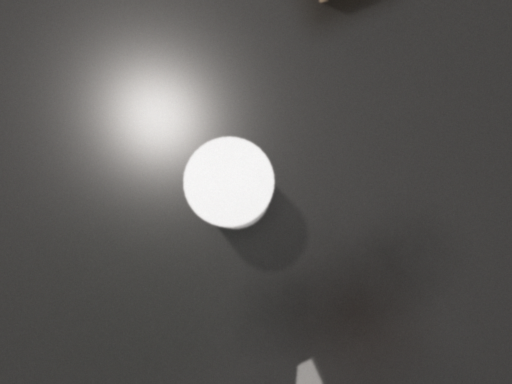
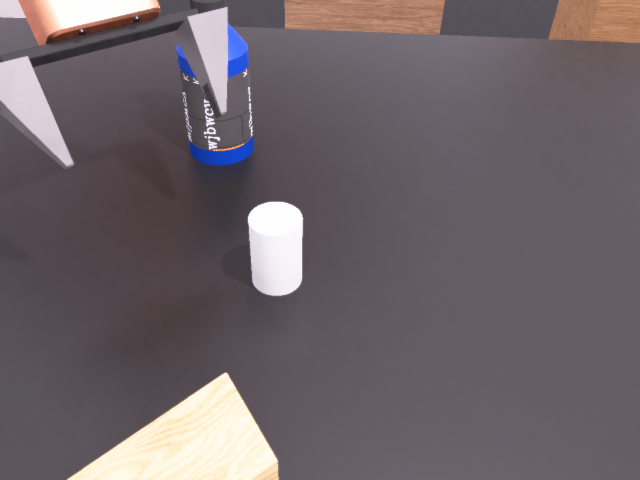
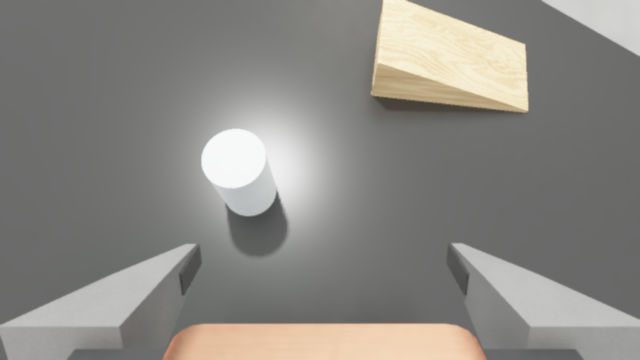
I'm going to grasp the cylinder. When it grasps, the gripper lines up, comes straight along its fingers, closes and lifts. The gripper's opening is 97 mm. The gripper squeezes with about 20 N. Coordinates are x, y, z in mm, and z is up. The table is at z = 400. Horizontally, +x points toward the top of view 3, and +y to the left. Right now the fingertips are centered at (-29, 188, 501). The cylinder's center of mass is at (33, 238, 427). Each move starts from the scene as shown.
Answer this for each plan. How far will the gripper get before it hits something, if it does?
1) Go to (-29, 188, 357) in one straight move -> About 100 mm
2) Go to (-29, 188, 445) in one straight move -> All the way
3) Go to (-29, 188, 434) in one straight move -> All the way
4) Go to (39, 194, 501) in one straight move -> All the way
